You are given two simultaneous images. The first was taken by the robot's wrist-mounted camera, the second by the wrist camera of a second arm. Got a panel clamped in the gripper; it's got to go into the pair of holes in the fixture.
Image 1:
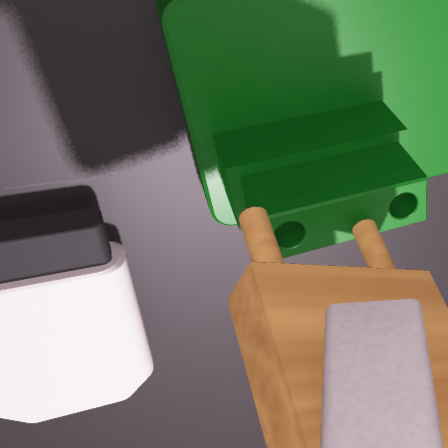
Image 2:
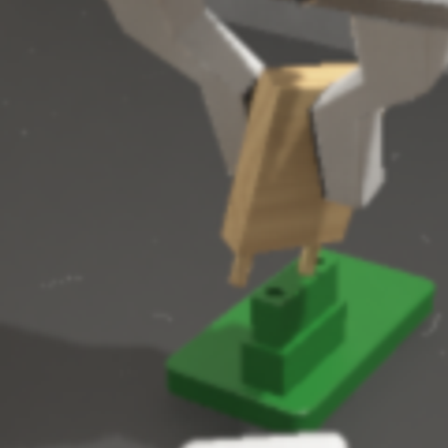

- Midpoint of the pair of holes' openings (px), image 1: [348, 220]
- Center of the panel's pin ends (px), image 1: [311, 219]
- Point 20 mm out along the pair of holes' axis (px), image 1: [394, 297]
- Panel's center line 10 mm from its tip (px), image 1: [330, 269]
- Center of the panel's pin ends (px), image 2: [272, 277]
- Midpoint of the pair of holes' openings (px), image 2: [296, 276]
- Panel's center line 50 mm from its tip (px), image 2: [319, 106]
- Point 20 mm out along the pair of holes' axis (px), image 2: [297, 205]
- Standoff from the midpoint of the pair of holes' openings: 1.6 mm
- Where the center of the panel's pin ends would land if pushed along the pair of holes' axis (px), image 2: [272, 283]
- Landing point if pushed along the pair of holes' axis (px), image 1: [308, 214]
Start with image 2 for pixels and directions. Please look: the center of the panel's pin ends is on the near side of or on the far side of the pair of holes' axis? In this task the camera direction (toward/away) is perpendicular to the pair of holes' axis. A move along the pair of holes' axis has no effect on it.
Near side
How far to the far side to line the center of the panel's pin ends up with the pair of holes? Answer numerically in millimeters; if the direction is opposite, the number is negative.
4.0
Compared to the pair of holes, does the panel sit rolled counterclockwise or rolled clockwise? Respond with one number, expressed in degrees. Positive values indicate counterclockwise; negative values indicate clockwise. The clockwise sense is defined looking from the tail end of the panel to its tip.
-28.2
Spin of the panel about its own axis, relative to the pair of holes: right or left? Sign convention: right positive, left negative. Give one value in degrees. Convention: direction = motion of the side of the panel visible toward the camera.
-28.2
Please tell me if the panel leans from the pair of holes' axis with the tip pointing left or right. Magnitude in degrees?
Left, 12.5°
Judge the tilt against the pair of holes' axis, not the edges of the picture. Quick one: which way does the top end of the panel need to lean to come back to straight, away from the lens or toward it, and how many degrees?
Away from the lens, 8.6°
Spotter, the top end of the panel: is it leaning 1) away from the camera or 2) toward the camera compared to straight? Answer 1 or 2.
2
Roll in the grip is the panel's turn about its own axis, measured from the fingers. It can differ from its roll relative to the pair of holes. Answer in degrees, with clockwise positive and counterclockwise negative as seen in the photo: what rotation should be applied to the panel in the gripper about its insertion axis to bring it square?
-28.3°
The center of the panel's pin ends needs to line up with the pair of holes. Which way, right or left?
Right
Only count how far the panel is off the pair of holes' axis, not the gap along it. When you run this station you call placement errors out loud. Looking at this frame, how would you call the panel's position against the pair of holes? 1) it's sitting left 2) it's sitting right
1
